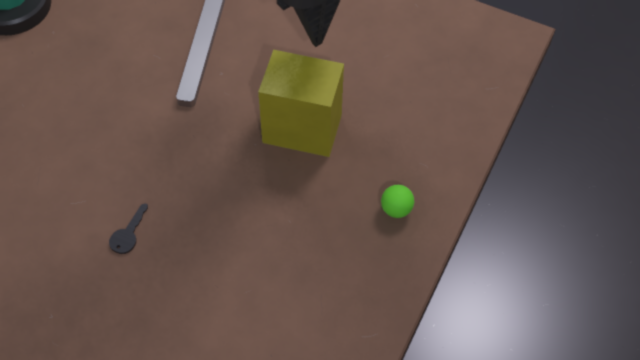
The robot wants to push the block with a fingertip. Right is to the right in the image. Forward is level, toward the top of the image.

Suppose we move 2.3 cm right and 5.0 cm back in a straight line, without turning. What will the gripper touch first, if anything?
The block
